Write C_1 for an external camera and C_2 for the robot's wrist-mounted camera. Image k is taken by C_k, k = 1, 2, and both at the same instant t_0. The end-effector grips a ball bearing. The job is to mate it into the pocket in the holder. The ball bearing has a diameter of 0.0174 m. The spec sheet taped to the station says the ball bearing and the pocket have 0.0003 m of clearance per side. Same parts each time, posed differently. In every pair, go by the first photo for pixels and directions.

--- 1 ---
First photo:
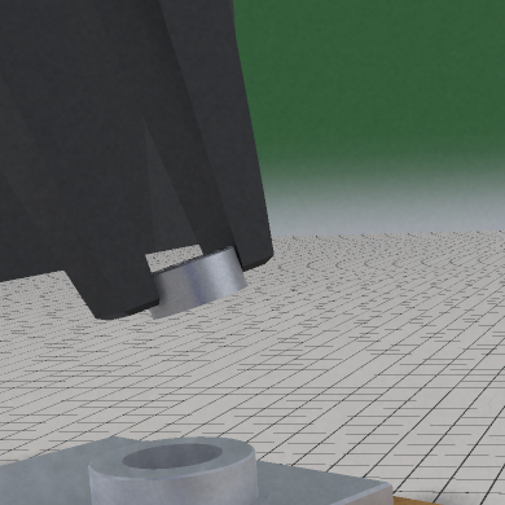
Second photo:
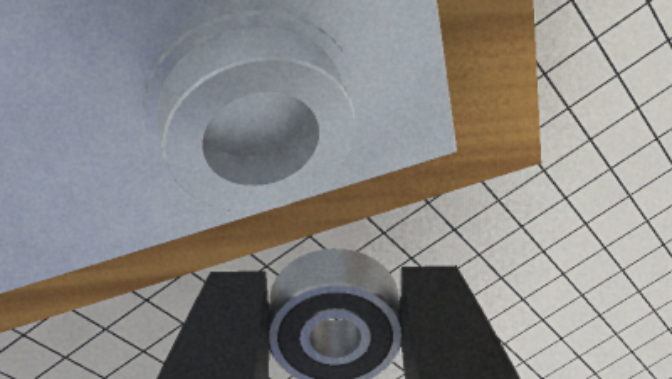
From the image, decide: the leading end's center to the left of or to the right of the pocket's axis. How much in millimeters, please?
Right, 7.2 mm

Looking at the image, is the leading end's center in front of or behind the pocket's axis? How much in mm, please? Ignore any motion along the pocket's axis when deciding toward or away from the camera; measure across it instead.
In front, 3.6 mm
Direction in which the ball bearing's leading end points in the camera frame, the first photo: [0.32, 0.93, 0.21]

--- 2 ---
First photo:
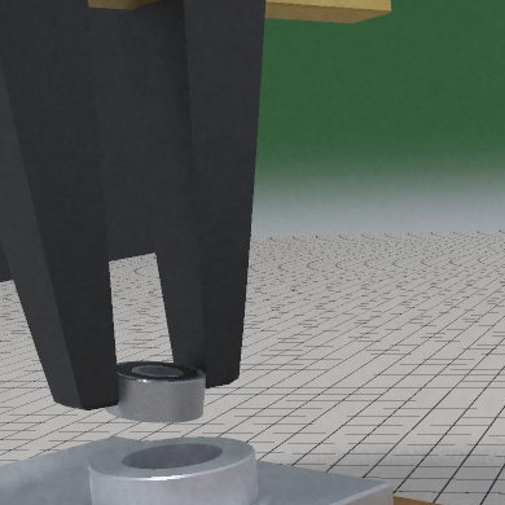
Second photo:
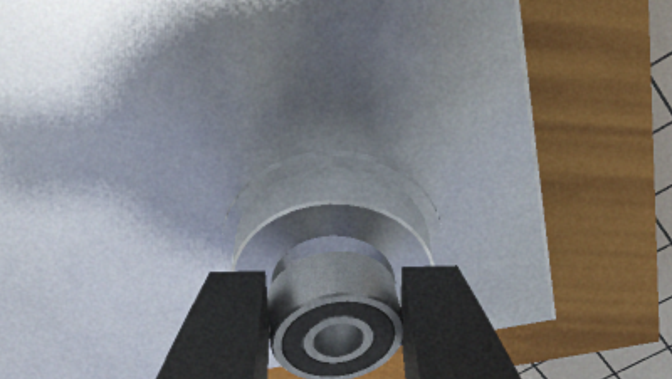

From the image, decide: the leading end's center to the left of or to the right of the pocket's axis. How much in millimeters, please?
Left, 2.4 mm

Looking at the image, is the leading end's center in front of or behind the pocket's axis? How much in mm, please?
Behind, 3.9 mm
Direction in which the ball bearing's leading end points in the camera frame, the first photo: [-0.12, 0.97, 0.21]
